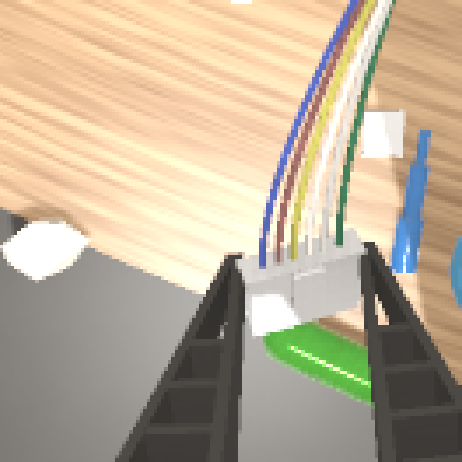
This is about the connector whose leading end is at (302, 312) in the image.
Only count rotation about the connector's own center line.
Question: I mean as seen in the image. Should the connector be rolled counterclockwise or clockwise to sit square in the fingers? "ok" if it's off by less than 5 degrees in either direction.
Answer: clockwise
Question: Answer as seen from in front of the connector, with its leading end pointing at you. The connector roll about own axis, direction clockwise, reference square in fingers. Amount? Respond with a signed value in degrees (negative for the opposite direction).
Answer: 16
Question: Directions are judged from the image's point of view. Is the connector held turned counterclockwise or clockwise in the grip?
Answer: counterclockwise
